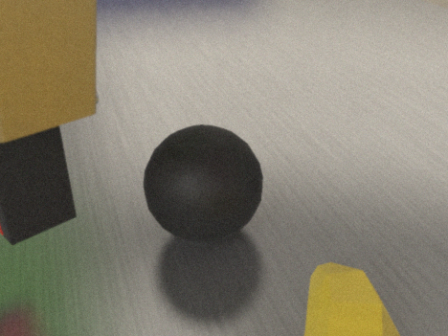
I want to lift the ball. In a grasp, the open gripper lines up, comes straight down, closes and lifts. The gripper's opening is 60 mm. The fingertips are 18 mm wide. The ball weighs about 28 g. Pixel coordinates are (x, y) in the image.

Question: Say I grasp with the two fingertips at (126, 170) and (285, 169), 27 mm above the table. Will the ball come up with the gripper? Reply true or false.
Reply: true
